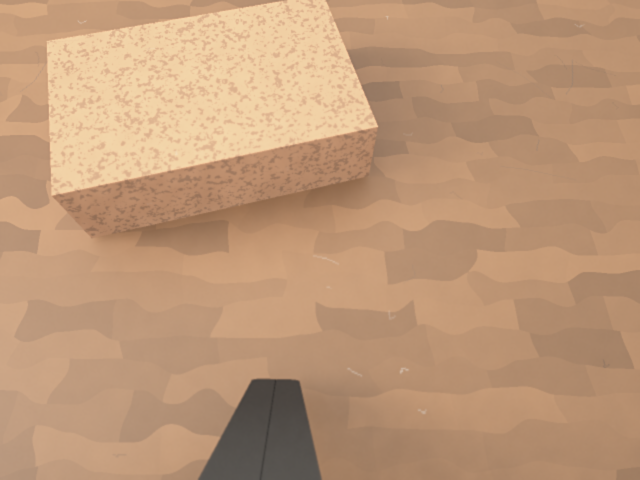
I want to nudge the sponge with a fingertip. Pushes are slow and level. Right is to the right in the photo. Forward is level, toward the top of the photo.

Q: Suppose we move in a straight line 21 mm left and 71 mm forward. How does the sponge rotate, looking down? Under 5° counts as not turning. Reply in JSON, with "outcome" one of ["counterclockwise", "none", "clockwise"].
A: {"outcome": "none"}

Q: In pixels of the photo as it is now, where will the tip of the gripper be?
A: [222, 161]

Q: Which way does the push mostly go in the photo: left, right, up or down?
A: up
